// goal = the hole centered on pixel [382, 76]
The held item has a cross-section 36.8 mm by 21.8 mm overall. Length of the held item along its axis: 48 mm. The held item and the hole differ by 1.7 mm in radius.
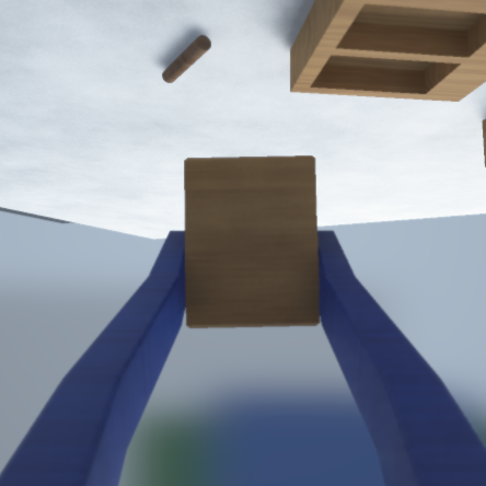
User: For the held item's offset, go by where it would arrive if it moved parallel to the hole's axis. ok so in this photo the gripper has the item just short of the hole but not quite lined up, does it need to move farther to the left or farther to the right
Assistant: farther to the right
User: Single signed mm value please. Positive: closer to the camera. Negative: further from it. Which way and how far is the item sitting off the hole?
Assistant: 10.1
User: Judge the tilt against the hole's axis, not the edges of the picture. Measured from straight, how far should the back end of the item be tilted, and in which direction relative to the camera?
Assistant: 6°, toward the camera
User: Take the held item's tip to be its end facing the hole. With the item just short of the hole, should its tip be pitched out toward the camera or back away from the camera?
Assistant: Back away from the camera
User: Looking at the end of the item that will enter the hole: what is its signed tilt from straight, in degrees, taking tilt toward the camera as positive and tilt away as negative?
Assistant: 6°
